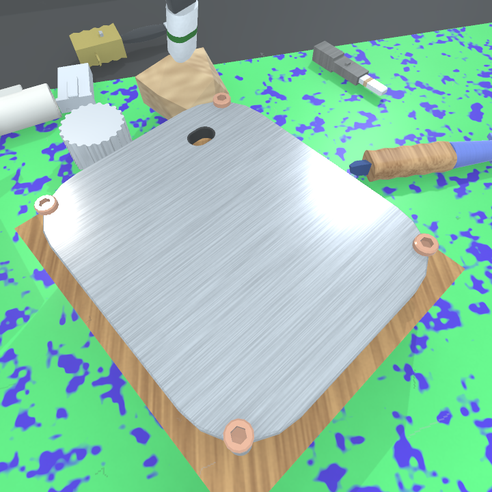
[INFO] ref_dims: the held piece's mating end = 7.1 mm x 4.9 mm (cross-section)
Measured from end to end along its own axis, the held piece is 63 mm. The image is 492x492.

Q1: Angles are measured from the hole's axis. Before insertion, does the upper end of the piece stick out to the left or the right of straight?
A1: right

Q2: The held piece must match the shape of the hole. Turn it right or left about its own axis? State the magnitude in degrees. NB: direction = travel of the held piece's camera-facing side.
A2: 4 degrees left

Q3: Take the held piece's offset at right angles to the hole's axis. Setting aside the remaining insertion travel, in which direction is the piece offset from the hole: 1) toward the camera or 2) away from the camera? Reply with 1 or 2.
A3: 1

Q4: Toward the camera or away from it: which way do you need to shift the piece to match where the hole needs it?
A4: Away

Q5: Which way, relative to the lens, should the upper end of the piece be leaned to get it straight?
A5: Away from the lens

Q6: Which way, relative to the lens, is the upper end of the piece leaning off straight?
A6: Toward the lens

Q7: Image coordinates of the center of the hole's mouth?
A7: (201, 135)

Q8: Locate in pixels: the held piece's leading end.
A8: (182, 56)

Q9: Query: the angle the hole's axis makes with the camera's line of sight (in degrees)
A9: 48

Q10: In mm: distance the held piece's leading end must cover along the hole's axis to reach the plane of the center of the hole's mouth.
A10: 25.8 mm

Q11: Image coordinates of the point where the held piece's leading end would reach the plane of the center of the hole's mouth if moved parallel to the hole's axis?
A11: (195, 139)

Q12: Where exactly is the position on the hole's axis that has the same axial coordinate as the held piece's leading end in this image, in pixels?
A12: (189, 52)
